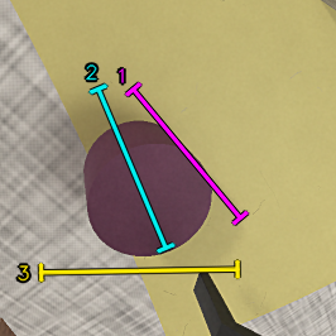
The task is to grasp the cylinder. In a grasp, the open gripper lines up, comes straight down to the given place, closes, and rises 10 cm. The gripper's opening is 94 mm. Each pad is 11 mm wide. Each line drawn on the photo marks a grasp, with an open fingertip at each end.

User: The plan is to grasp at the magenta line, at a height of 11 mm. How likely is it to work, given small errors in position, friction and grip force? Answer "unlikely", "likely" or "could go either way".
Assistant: unlikely
